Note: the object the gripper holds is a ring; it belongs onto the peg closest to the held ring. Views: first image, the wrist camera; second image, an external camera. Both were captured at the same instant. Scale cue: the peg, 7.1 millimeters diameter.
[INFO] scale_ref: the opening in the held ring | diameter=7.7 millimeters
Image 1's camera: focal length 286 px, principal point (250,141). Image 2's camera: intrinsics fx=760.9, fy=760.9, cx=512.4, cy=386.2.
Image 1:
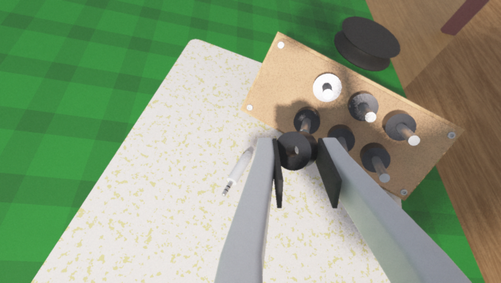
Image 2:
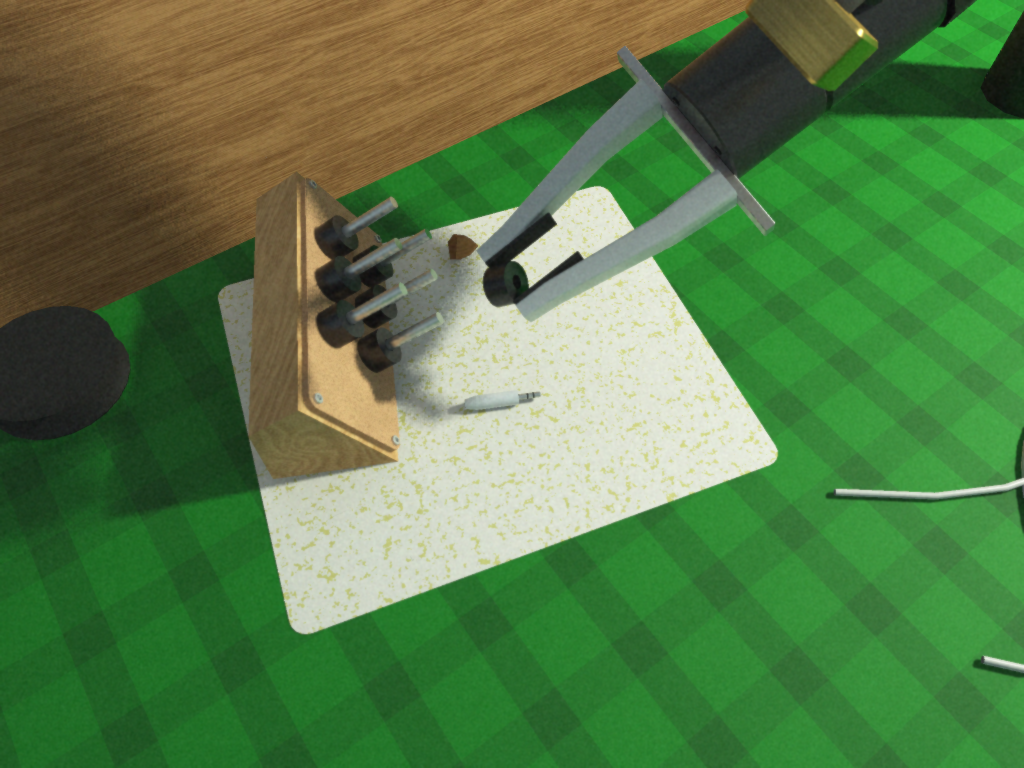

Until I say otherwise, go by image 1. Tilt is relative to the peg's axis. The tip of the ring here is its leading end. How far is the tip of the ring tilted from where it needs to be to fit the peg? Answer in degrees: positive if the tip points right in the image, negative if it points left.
+18.0°
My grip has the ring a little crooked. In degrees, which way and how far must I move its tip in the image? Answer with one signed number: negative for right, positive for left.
18.0°
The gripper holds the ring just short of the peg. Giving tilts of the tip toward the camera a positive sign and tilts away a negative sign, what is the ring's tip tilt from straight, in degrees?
-10.1°
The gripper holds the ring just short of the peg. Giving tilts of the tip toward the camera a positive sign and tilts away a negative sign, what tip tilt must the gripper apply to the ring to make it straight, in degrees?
+10.1°
